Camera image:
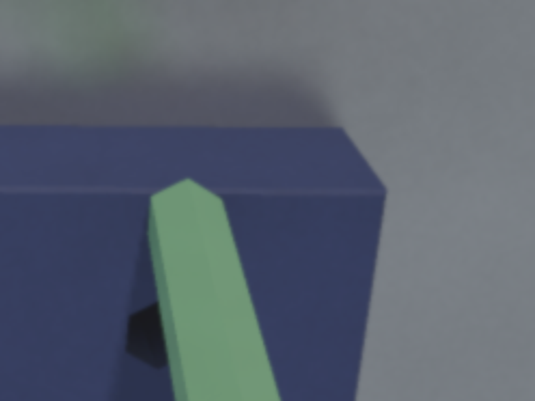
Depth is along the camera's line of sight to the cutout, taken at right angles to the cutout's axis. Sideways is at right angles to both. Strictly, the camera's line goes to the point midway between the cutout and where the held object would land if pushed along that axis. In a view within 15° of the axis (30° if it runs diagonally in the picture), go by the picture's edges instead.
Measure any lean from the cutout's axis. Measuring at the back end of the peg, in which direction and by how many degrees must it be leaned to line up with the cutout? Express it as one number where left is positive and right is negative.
-3.8°
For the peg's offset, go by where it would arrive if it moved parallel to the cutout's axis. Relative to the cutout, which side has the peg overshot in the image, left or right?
Right
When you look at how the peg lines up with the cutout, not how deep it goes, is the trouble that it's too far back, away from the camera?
No
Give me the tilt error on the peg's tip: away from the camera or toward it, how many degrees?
Away from the camera, 7.0°
